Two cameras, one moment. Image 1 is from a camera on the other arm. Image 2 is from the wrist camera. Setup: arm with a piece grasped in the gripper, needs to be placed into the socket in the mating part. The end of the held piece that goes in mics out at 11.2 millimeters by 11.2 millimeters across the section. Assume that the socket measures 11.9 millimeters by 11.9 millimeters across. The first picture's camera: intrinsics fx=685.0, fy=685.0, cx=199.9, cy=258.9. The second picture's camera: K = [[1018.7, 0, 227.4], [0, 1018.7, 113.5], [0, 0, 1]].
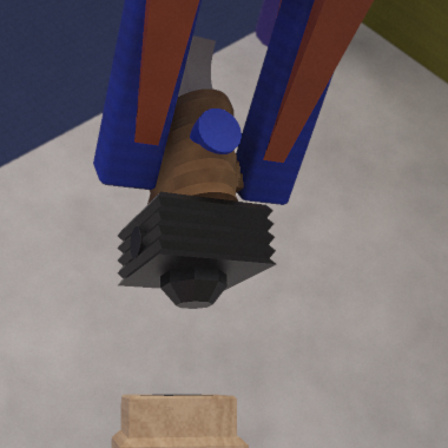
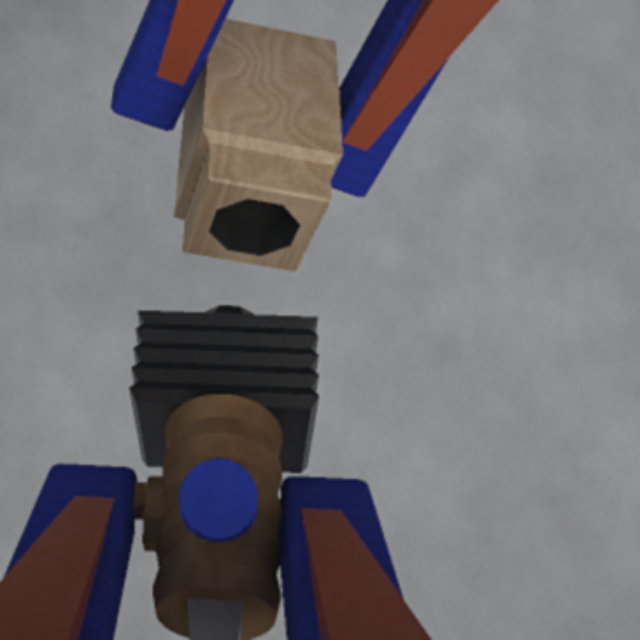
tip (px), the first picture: [194, 305]
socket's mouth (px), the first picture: [175, 395]
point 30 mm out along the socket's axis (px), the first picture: [176, 228]
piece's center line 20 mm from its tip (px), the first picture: [191, 200]
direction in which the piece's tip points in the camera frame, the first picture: [0.03, 0.96, -0.27]
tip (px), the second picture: [229, 316]
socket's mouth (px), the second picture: [254, 228]
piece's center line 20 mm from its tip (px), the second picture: [222, 466]
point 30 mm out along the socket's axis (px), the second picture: [250, 419]
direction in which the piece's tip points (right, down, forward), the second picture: [0.04, -0.78, 0.63]
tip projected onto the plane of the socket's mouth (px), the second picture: [233, 222]
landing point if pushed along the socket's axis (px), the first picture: [194, 395]
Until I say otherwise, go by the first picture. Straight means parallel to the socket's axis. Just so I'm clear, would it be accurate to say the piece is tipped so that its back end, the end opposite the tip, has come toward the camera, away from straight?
No
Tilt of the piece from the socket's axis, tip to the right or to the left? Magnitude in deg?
2° right
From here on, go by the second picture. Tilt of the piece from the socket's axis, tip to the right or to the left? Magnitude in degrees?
0°
